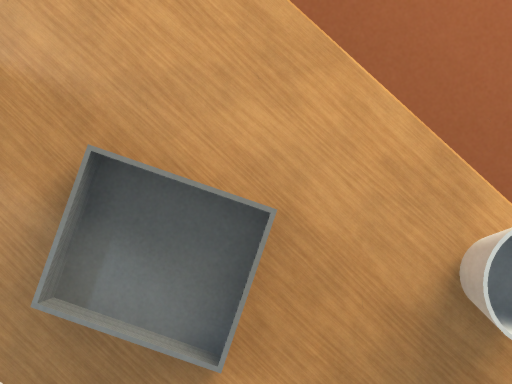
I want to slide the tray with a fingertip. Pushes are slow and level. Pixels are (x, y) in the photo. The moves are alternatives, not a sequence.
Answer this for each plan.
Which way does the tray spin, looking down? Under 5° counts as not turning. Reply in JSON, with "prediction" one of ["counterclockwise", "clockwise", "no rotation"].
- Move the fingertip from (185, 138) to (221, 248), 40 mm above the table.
{"prediction": "clockwise"}
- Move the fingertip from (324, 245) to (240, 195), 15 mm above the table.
{"prediction": "counterclockwise"}
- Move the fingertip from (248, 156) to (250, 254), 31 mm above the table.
{"prediction": "clockwise"}
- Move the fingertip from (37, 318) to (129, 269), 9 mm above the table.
{"prediction": "clockwise"}
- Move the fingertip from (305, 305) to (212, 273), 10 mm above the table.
{"prediction": "no rotation"}
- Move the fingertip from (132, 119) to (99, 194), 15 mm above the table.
{"prediction": "counterclockwise"}
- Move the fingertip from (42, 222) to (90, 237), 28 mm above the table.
{"prediction": "no rotation"}
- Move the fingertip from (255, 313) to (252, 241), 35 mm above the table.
{"prediction": "counterclockwise"}
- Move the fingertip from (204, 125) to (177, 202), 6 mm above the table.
{"prediction": "no rotation"}
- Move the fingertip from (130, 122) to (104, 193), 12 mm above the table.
{"prediction": "counterclockwise"}
